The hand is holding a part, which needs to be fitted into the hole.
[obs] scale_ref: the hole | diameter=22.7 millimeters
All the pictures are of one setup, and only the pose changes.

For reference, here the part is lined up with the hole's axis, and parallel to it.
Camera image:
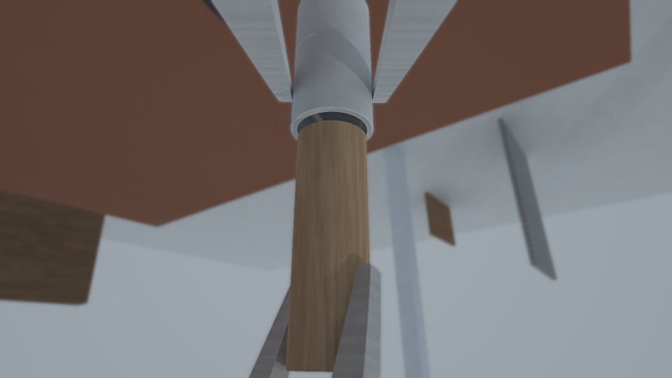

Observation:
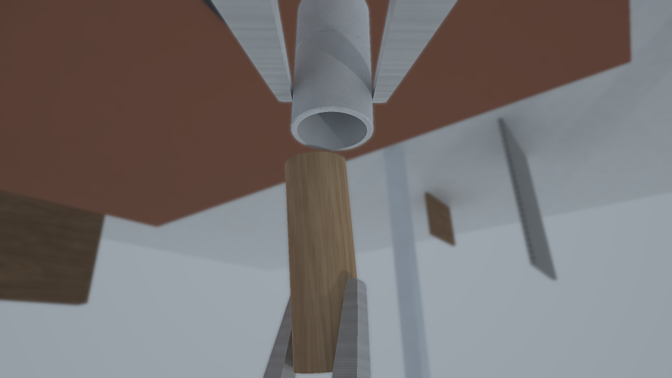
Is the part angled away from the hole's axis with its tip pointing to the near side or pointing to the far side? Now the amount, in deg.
near side, 4°
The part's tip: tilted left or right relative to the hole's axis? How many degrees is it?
left, 5°
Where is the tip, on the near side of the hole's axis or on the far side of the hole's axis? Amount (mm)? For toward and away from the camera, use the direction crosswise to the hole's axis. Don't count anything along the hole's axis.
far side, 17.3 mm
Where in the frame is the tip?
[315, 164]
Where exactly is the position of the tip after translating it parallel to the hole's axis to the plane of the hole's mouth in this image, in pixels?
[315, 156]
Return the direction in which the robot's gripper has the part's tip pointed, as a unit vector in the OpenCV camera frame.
[-0.08, -0.94, 0.33]
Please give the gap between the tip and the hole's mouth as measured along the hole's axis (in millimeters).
3.2 mm

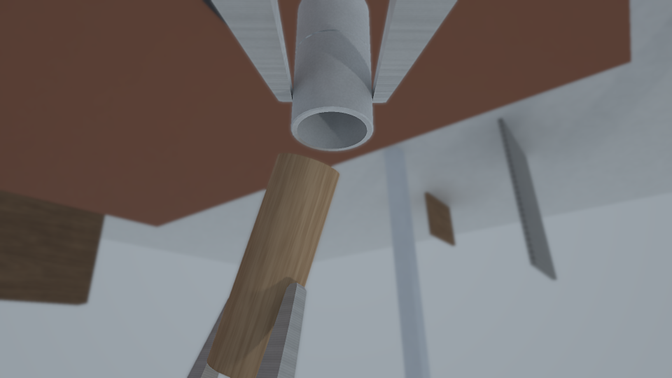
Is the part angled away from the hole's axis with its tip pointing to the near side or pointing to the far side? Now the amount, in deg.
near side, 13°
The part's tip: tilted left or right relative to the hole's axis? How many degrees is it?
right, 16°
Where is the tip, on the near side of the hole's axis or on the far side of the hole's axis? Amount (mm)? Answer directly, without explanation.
far side, 10.4 mm
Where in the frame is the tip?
[309, 165]
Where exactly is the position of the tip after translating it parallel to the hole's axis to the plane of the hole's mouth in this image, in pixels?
[309, 146]
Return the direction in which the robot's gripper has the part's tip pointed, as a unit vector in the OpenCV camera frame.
[0.29, -0.94, 0.19]
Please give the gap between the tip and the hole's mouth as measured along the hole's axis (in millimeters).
7.3 mm

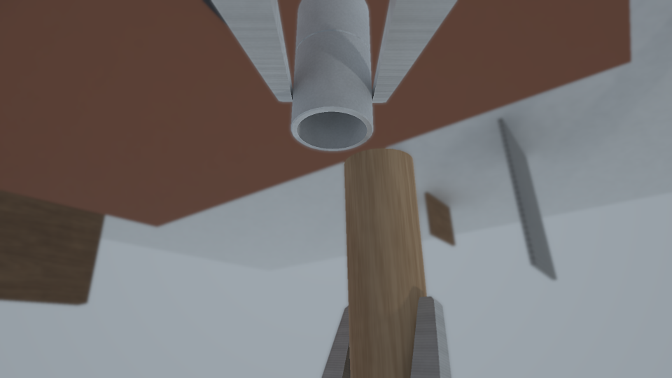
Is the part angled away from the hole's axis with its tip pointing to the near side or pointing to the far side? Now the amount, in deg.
near side, 2°
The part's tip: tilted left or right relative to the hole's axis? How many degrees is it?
left, 1°
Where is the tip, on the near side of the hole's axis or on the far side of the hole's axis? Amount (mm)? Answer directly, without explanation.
far side, 3.5 mm
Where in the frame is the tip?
[378, 163]
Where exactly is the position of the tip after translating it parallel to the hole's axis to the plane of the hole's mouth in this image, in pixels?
[377, 136]
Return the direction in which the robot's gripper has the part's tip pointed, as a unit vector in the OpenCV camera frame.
[-0.02, -0.93, 0.37]
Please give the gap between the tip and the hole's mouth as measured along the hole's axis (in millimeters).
10.3 mm

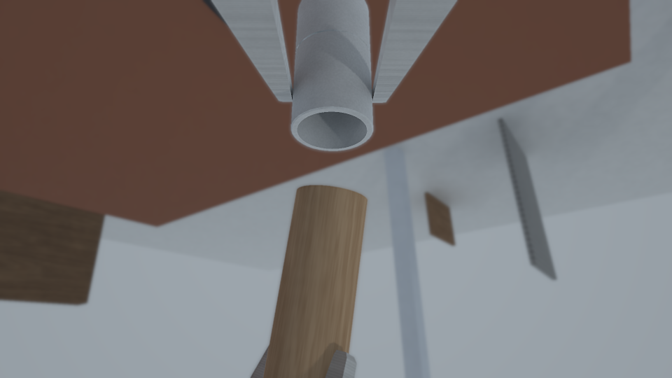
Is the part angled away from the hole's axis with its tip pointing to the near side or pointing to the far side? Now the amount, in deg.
near side, 7°
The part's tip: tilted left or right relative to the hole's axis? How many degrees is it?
right, 8°
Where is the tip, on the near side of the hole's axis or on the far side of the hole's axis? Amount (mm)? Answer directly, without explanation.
far side, 2.0 mm
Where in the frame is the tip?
[331, 196]
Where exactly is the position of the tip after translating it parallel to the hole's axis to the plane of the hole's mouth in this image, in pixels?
[332, 134]
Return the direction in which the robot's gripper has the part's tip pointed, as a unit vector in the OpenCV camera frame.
[0.14, -0.95, 0.28]
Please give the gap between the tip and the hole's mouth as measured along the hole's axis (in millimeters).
21.9 mm

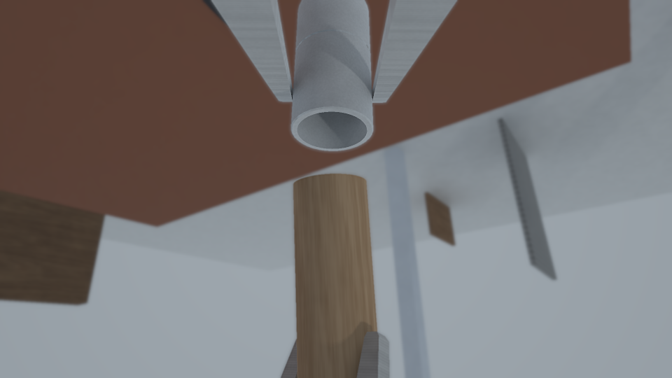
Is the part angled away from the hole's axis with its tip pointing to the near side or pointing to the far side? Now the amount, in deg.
near side, 9°
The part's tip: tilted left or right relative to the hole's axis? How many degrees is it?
left, 3°
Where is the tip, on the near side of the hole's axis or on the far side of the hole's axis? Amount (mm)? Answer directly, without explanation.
near side, 2.4 mm
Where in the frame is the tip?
[329, 184]
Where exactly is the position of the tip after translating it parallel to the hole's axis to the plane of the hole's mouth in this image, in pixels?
[330, 127]
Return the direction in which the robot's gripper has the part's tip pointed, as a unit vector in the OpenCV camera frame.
[-0.05, -0.97, 0.25]
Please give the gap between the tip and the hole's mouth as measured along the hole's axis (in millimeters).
19.7 mm

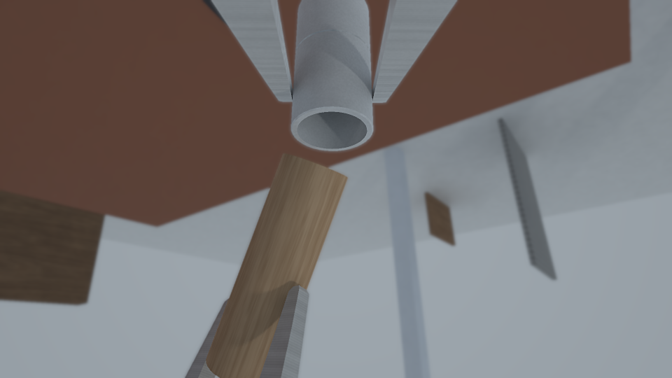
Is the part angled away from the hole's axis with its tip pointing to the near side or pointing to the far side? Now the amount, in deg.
near side, 22°
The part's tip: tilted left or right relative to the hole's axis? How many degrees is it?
right, 19°
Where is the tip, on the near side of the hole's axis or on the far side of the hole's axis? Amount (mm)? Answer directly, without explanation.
far side, 2.6 mm
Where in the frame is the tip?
[315, 165]
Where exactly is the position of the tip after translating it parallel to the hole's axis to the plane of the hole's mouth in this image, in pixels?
[316, 135]
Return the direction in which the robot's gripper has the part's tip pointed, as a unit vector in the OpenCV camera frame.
[0.35, -0.94, 0.03]
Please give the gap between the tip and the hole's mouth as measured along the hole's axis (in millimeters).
11.2 mm
